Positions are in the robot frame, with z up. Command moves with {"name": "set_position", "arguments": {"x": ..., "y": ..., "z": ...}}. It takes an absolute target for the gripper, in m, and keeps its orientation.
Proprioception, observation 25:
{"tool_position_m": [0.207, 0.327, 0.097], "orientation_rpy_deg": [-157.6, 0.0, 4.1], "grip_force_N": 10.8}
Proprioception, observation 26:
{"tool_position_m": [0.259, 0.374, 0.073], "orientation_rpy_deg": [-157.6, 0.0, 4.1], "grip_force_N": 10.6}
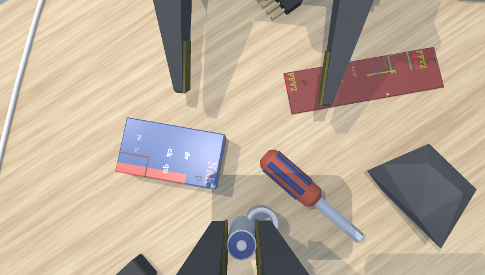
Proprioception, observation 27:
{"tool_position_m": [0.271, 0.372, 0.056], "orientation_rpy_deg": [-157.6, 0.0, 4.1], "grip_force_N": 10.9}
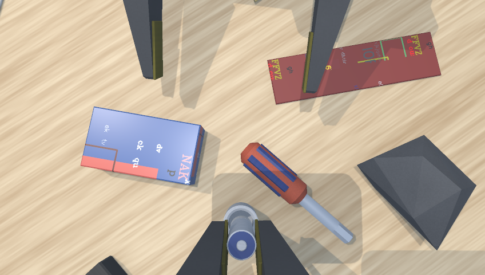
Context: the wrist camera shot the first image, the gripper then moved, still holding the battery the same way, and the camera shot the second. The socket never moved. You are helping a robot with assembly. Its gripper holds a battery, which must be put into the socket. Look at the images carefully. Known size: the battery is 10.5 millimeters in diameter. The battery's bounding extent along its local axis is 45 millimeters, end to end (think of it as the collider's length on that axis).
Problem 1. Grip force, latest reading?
10.9 N

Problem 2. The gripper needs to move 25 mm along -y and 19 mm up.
{"name": "set_position", "arguments": {"x": 0.271, "y": 0.347, "z": 0.075}}
